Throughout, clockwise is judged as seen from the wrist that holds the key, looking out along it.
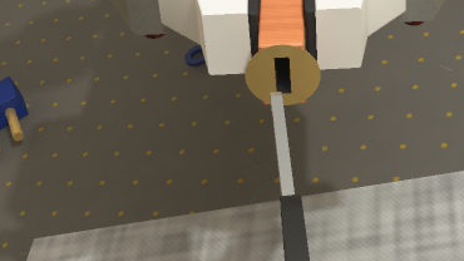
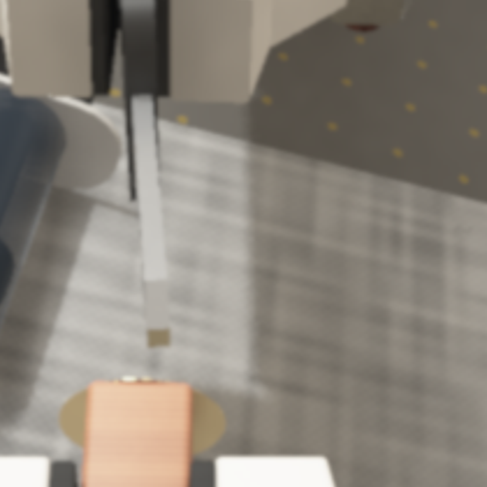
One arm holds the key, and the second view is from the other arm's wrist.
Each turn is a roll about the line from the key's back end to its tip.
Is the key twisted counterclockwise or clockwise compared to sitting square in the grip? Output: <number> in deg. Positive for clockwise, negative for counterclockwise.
0.8
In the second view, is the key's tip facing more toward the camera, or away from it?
toward
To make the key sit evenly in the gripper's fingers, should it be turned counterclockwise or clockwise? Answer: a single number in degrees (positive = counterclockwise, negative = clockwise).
0.8
